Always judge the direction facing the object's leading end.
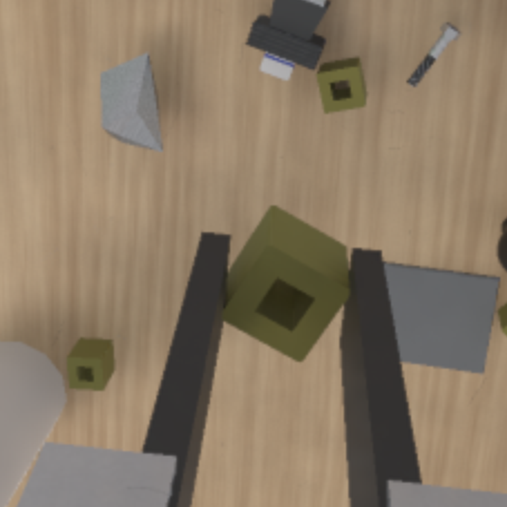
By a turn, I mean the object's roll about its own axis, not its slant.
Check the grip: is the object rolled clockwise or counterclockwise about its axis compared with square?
counterclockwise
